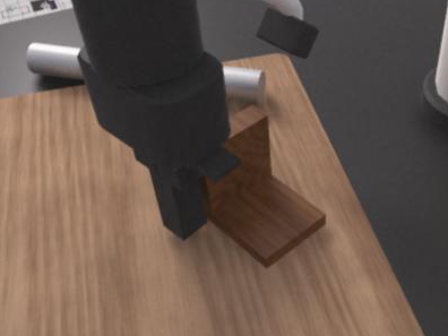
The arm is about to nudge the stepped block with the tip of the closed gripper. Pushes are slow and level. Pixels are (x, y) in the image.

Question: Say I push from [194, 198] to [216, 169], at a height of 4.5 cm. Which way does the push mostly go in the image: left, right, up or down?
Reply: up

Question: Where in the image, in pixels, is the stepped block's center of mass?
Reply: [245, 184]

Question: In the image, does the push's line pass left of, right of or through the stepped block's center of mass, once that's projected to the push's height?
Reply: Left of it

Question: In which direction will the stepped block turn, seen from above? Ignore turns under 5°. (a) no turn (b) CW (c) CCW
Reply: b
